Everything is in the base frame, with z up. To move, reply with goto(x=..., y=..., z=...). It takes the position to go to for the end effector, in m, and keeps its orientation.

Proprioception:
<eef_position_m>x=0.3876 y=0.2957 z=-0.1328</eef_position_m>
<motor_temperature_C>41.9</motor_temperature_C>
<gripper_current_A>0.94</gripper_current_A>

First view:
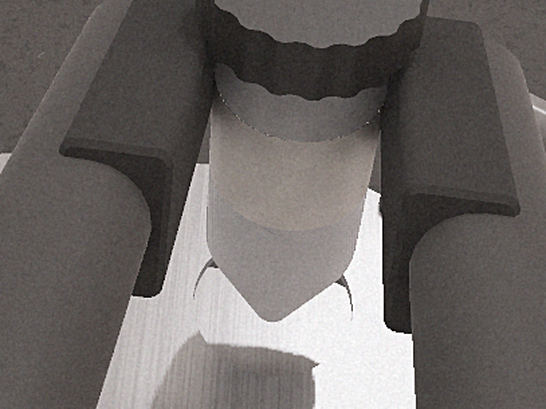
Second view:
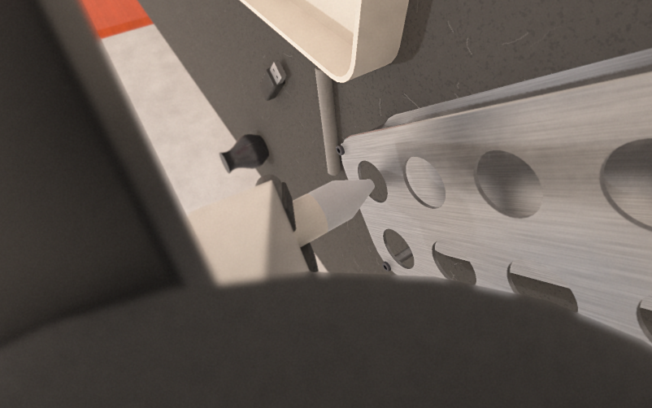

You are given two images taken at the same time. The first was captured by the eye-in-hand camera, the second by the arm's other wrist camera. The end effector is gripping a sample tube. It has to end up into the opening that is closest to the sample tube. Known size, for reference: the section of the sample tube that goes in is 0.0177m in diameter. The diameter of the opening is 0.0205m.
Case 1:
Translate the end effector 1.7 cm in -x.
goto(x=0.3706, y=0.2957, z=-0.1328)
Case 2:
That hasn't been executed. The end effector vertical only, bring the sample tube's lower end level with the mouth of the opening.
goto(x=0.3876, y=0.2957, z=-0.1344)
